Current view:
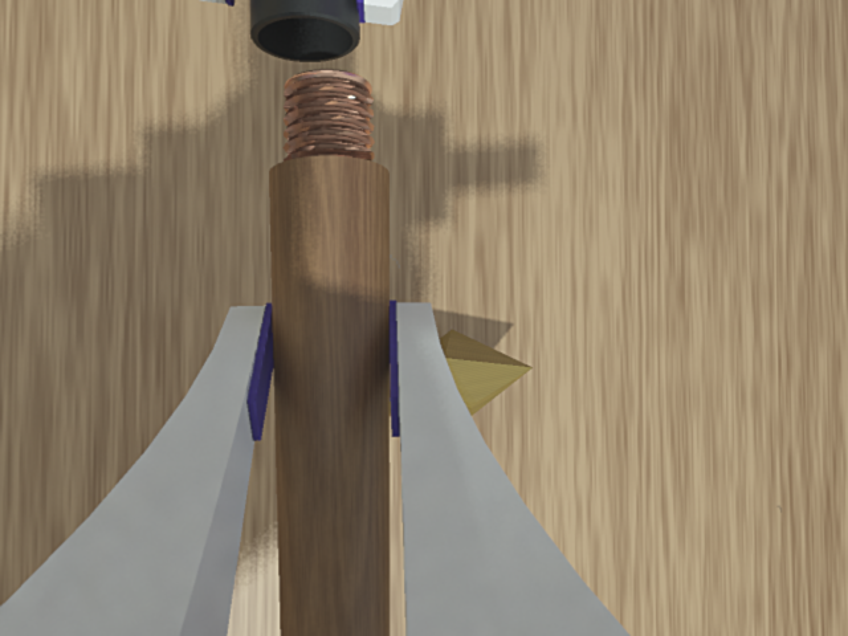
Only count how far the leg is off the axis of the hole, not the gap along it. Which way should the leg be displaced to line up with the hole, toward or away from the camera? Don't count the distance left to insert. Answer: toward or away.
toward

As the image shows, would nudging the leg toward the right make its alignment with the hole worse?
Yes

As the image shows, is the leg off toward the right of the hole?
Yes
